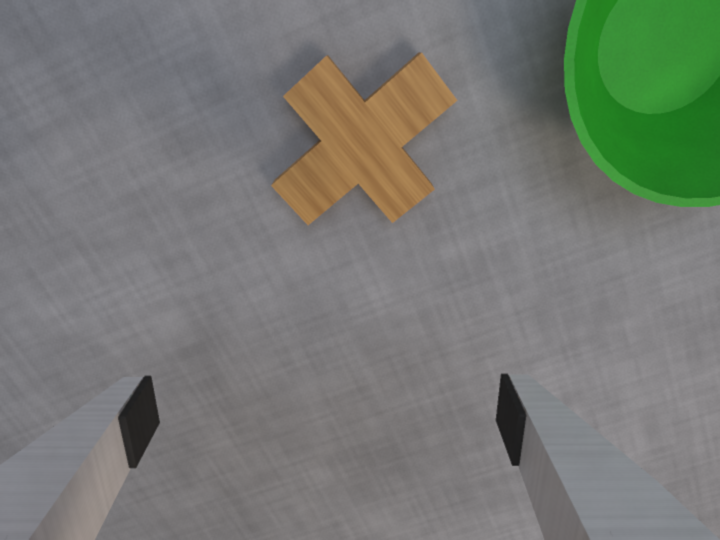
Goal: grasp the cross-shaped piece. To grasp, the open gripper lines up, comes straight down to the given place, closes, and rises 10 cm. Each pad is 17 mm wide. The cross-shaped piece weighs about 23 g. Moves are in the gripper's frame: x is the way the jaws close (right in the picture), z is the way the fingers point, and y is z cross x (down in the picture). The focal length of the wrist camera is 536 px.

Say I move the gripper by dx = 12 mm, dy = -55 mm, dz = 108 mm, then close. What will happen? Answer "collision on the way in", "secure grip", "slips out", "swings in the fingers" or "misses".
secure grip

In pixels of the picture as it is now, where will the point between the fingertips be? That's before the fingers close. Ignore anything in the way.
[363, 144]
